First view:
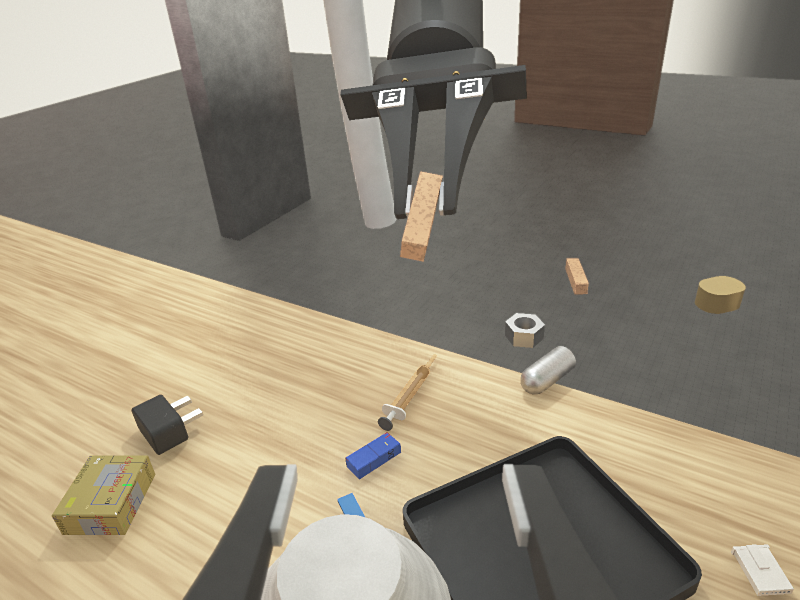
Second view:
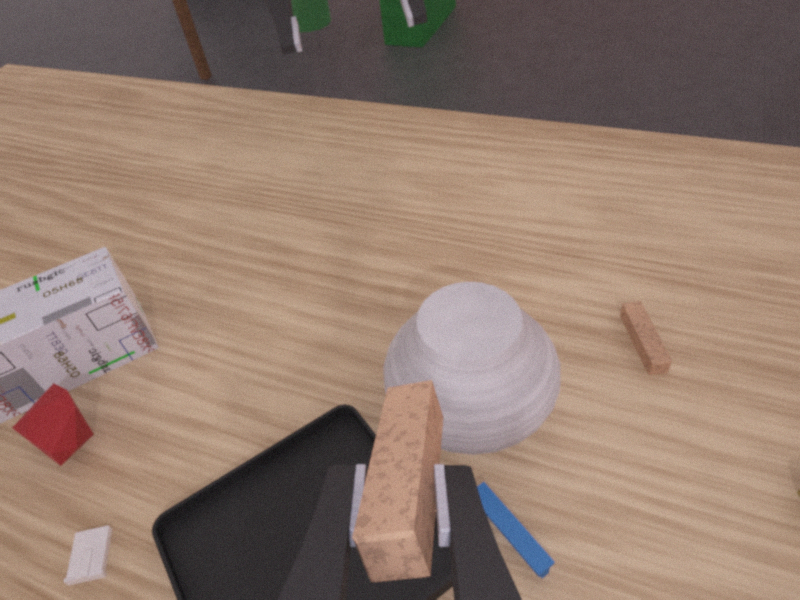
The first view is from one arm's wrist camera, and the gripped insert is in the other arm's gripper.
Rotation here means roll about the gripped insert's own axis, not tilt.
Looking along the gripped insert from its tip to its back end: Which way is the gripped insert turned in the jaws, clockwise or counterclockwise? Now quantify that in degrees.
16° clockwise
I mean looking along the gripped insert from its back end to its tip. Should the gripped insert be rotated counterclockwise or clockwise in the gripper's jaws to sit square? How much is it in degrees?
16° clockwise
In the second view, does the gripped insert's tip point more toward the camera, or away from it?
Away
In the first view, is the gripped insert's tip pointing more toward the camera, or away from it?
Toward
